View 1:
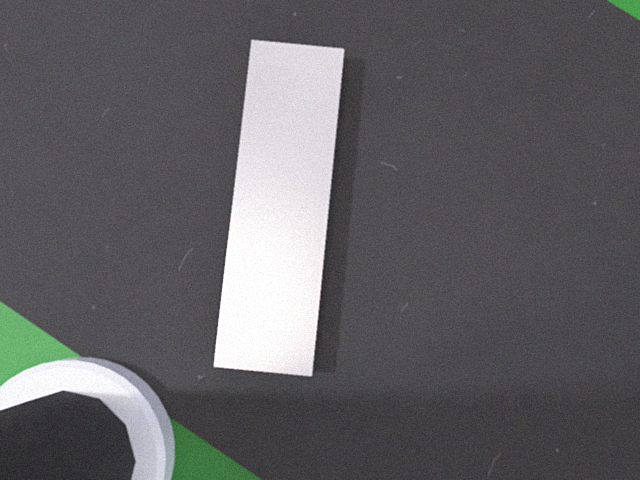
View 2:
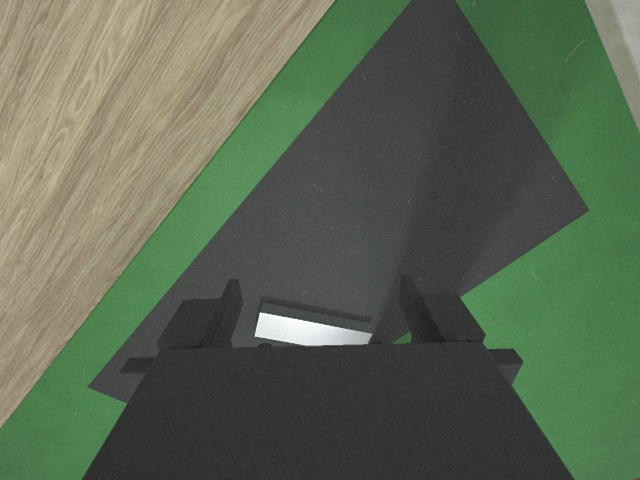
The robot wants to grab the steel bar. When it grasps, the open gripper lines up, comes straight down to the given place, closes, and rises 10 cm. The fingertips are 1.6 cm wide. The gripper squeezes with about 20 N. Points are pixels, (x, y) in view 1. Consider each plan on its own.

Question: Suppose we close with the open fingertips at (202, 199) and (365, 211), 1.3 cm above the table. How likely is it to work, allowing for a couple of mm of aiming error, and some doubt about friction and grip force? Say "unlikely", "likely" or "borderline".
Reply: likely

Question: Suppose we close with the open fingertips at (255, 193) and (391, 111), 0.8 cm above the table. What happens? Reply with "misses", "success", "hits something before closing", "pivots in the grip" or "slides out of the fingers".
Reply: hits something before closing

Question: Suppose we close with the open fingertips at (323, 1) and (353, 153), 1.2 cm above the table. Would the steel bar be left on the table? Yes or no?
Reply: Yes

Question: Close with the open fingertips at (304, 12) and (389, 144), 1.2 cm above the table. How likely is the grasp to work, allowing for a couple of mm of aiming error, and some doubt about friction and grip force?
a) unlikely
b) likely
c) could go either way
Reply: a

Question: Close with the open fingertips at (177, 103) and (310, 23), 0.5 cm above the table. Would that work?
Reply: No.

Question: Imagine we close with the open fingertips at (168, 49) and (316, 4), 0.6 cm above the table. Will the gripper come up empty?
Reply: Yes

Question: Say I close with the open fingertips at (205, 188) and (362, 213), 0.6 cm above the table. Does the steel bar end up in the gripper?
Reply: Yes

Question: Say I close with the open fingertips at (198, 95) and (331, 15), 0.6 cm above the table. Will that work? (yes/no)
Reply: no

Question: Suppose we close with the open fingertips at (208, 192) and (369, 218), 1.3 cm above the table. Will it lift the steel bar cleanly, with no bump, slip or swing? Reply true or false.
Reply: true
